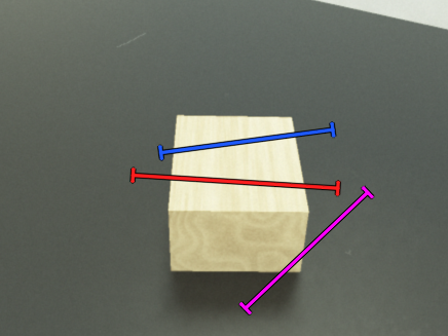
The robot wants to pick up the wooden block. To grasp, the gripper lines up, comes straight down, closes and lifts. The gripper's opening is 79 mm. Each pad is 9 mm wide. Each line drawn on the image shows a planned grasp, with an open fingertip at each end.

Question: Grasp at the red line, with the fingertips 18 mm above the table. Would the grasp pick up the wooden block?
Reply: Yes
